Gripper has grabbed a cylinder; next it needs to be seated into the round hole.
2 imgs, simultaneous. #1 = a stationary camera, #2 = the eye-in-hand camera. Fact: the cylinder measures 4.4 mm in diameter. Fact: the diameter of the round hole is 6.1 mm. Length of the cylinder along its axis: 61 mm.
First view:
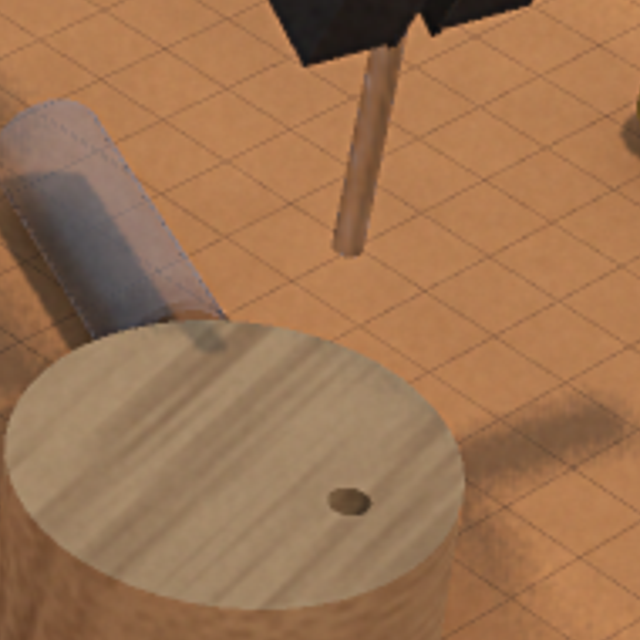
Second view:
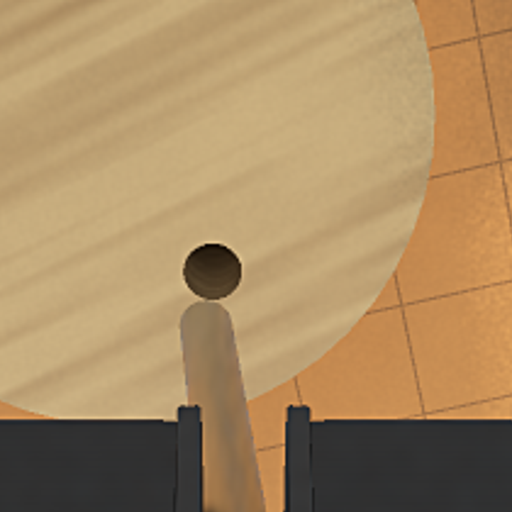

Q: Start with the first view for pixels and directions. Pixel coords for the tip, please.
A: [347, 250]
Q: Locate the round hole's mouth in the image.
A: [349, 501]
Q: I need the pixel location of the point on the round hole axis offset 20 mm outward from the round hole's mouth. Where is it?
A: [364, 386]
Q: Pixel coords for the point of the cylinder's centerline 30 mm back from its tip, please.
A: [384, 61]
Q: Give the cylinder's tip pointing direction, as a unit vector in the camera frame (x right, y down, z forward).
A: [-0.10, 0.81, 0.58]
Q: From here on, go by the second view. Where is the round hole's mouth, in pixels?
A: [212, 271]
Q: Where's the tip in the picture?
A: [205, 323]
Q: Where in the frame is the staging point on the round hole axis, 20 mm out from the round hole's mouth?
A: [209, 340]
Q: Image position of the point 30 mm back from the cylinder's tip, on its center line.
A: [227, 472]
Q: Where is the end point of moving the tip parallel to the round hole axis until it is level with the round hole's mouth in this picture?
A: [212, 196]
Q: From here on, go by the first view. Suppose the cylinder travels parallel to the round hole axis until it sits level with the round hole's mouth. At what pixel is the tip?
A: [318, 468]
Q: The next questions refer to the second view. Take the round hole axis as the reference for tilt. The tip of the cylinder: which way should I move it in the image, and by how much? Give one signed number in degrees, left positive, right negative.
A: -4°
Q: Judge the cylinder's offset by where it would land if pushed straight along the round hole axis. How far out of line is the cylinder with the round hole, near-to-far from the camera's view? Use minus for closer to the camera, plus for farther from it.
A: -8.0 mm
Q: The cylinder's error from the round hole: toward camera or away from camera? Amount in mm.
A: Toward camera, 8.0 mm.
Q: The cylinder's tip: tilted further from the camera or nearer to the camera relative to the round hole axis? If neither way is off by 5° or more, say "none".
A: none
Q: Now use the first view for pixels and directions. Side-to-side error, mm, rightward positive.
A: -4.8 mm
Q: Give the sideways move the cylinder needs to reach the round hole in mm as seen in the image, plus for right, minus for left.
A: +4.8 mm
